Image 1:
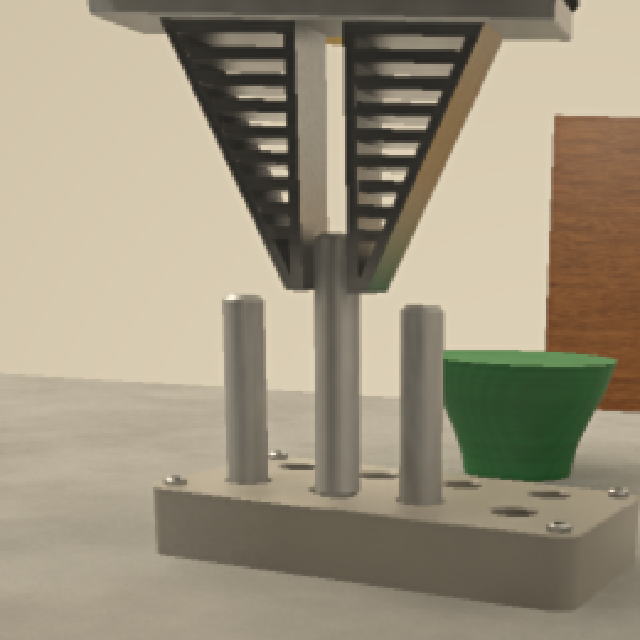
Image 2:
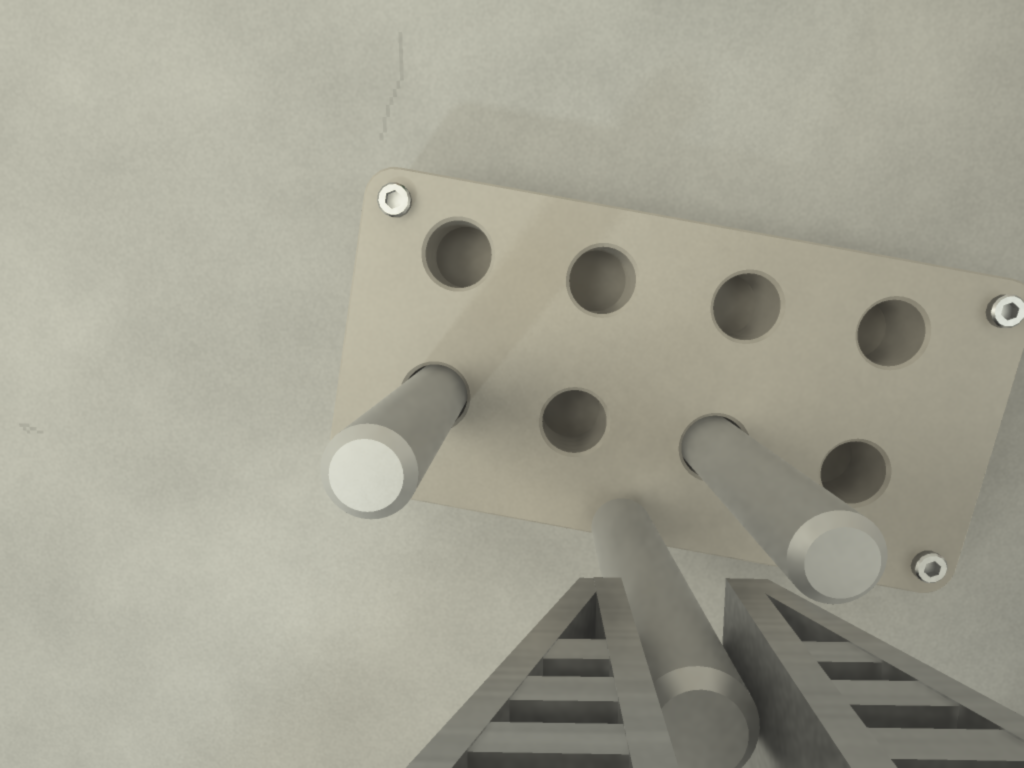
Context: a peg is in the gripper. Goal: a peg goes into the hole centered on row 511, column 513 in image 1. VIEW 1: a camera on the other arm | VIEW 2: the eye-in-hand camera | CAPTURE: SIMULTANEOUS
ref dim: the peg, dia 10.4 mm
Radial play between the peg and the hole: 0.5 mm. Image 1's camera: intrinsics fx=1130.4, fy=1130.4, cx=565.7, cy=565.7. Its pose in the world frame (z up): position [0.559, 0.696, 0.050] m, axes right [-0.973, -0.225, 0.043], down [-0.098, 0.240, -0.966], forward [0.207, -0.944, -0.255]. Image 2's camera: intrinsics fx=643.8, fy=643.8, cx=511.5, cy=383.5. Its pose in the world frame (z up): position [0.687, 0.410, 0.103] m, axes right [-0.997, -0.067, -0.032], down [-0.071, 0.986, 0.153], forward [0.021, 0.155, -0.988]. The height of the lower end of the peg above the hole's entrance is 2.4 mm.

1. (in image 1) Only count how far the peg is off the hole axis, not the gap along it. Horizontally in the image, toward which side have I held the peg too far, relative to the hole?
The left.

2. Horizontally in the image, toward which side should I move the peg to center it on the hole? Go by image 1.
The right.

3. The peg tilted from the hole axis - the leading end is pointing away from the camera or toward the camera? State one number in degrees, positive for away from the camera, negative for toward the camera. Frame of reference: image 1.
-5
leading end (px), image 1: [337, 496]
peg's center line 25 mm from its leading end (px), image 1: [337, 389]
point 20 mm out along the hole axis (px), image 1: [516, 428]
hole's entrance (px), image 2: [854, 473]
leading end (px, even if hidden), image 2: [620, 525]
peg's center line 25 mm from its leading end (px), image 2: [640, 578]
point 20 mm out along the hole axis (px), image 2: [923, 513]
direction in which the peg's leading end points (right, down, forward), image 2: [0.06, -0.07, 1.00]
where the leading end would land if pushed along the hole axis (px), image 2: [618, 520]
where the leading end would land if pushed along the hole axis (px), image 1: [337, 506]

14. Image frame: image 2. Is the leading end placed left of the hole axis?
yes

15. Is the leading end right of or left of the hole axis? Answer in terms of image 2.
left

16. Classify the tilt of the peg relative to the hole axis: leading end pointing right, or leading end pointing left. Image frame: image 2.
right

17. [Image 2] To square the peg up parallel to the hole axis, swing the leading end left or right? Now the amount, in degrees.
2 degrees left
